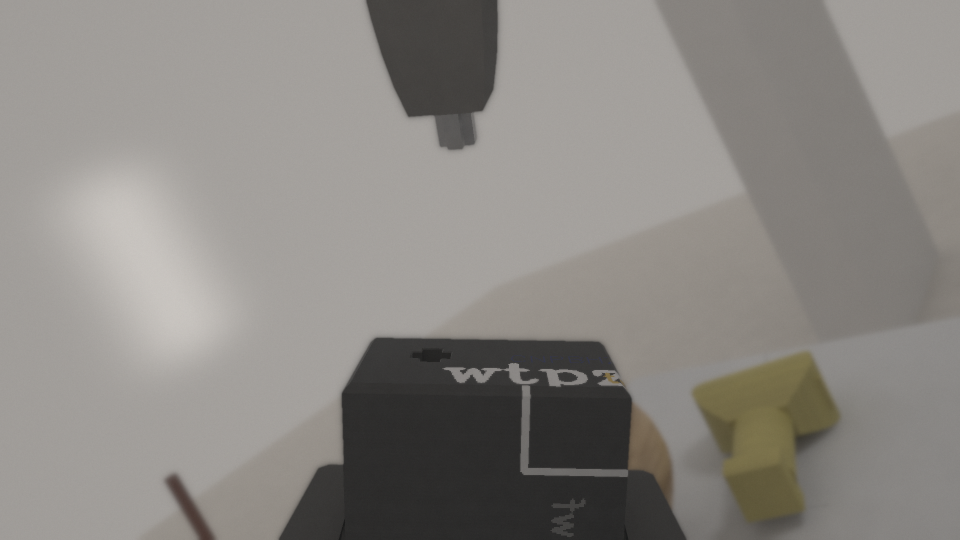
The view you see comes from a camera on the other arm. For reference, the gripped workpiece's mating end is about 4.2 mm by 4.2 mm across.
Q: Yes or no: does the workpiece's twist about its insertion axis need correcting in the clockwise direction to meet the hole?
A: No
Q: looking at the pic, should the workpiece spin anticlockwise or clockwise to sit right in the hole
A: anticlockwise
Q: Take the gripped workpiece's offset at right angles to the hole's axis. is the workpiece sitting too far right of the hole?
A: yes
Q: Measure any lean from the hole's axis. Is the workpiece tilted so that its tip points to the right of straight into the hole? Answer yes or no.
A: yes
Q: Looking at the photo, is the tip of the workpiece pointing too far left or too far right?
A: It's pointing too far right.
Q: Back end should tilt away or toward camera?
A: away
